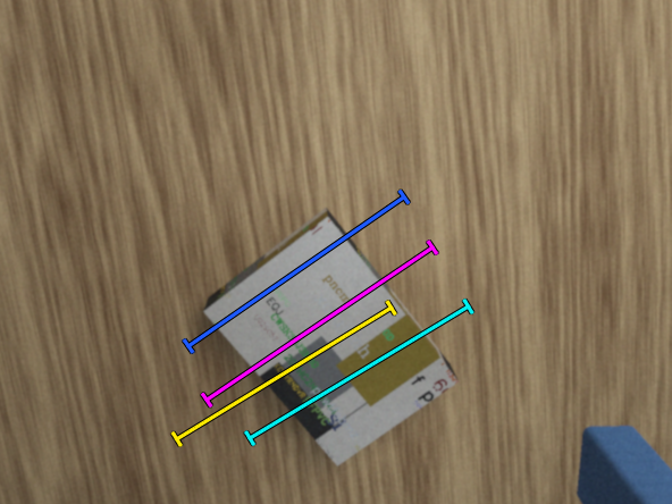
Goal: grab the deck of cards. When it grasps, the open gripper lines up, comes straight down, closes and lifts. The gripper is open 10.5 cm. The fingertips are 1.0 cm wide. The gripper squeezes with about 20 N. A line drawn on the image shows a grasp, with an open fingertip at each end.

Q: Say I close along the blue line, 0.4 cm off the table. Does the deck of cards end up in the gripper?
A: Yes
